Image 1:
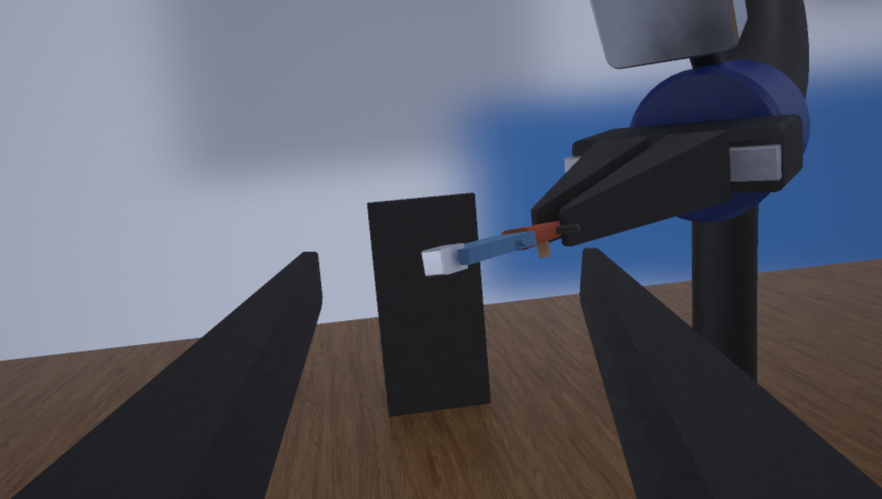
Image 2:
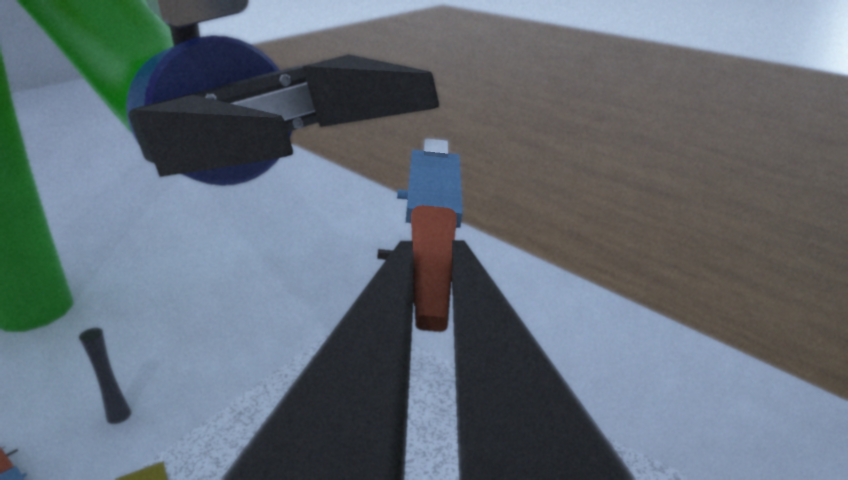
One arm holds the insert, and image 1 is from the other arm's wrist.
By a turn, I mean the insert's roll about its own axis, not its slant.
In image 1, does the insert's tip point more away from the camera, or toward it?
Toward
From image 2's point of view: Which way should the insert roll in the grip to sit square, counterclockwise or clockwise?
Counterclockwise
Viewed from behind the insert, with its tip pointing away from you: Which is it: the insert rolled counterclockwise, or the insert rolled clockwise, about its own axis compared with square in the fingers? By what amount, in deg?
7.1° clockwise
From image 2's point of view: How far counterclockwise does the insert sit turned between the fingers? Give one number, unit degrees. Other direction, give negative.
-7.1
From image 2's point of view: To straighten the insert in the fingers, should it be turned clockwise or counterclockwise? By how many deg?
7.1° counterclockwise
